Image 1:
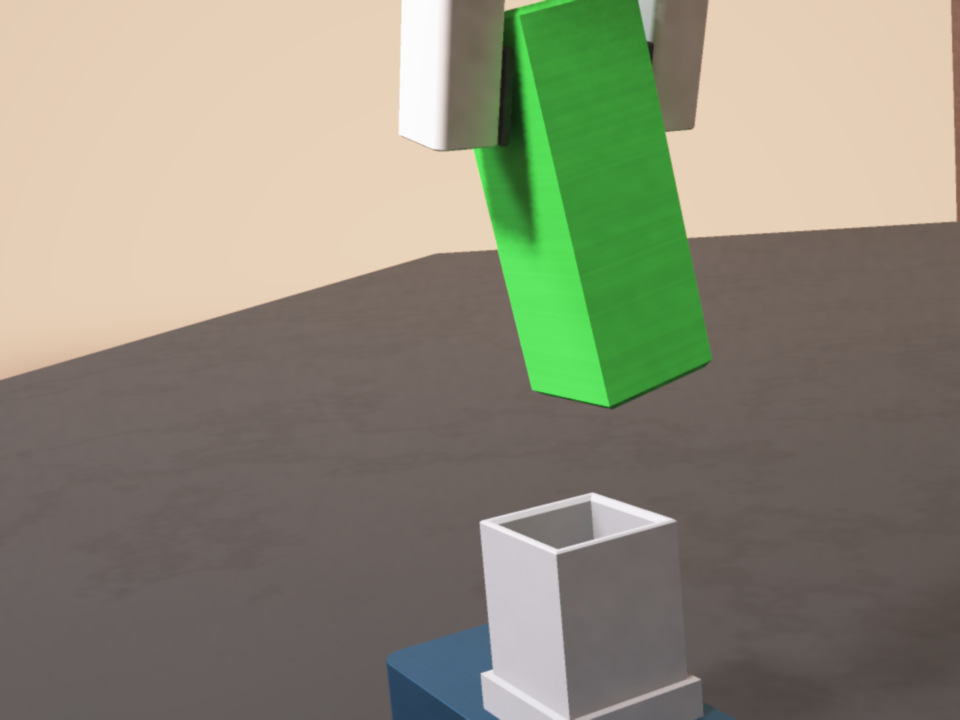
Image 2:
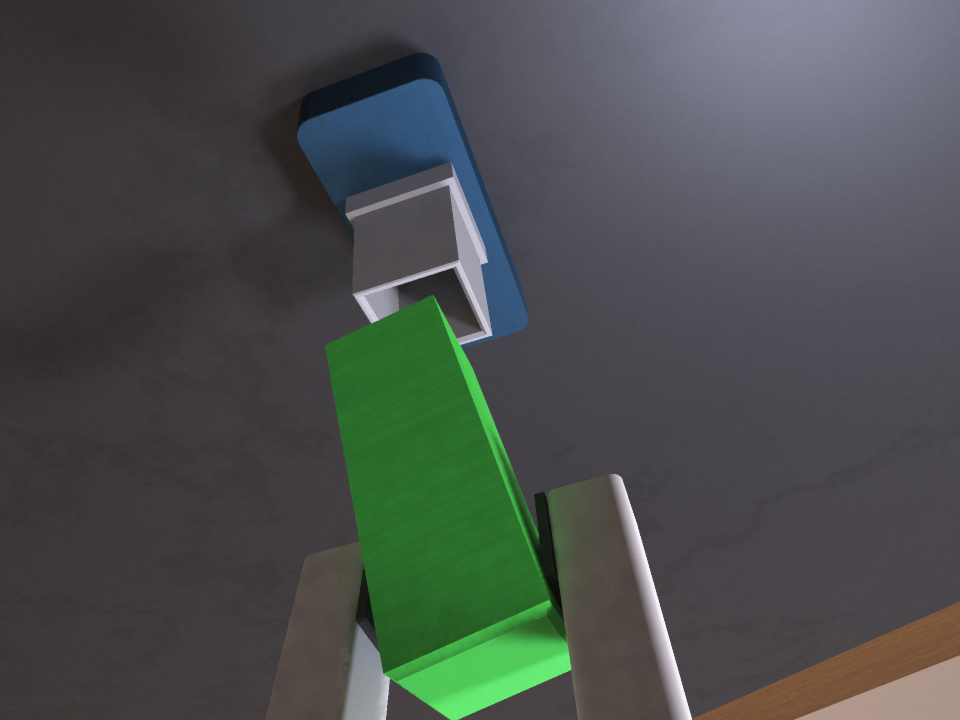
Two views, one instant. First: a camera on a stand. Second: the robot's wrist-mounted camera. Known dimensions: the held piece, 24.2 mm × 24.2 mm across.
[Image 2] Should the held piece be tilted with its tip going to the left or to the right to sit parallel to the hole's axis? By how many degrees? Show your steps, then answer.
Tip at (401, 353)
50 mm back along its center line: (460, 553)
If it were straight, that would be at (410, 572)
The difference has a component of 51.8 px to the right
At about 6.09 px/mm, that's 51.8 / 6.09 = 8.5 mm
Its tail end leans asin(8.5 / 50) = 10° that way, so its tip points to the left
=> Right, 10°
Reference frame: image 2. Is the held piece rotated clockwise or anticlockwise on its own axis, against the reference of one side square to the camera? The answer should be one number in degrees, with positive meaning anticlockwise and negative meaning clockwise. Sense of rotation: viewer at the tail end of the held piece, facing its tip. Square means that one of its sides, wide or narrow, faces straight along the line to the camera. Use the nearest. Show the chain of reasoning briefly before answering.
Across its tip, its midline runs from (356, 375) to (447, 332)
Square to the camera, that would run from (352, 368) to (450, 339)
So it's rolled about 12° anticlockwise
=> 12
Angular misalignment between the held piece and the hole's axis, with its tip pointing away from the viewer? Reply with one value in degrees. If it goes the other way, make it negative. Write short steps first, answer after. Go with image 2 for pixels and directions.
If it were straight, the held piece would be seen about 47° from end-on
It's seen about 43° from end-on
Its tail end leans 47 - 43 = 4° toward the viewer, so its tip points away from the viewer
=> 4
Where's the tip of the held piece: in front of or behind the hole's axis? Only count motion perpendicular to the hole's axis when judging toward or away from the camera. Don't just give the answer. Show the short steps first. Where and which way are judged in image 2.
Image 2: tip at (401, 353), hole at (425, 316)
Image 1: tip at (621, 381), hole at (576, 520)
Let g be the gap along the axis, d the offset away from image 2's camera, and s the offset to the right in image 2
s ≈ -6.1 mm
In image 2 it looks 7.6 mm out along the axis: 0.69 g + 0.72 d + 0.02 s = 7.6
In image 1 it looks 25.0 mm out along the axis: 0.96 g + 0.28 d - 0.07 s = 25.0
Solving: g = 31.2 mm, d = -19.2 mm
=> In front
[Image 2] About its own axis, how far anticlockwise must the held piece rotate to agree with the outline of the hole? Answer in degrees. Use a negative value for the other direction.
-1
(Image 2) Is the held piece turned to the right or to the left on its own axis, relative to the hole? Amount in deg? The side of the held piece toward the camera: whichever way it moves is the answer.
Left, 1°
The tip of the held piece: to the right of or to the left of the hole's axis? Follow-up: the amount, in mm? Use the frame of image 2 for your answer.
Left, 6.1 mm
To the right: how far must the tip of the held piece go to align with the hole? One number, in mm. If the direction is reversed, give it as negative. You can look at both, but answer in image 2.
6.1
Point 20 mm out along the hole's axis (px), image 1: (568, 424)
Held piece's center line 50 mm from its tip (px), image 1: (561, 116)
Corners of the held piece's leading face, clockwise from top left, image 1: (542, 394), (630, 355), (704, 367), (612, 409)
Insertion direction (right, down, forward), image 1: [0.09, 0.98, 0.16]
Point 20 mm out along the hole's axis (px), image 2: (429, 372)
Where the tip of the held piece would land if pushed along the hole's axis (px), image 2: (398, 261)
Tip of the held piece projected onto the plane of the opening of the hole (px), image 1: (633, 542)
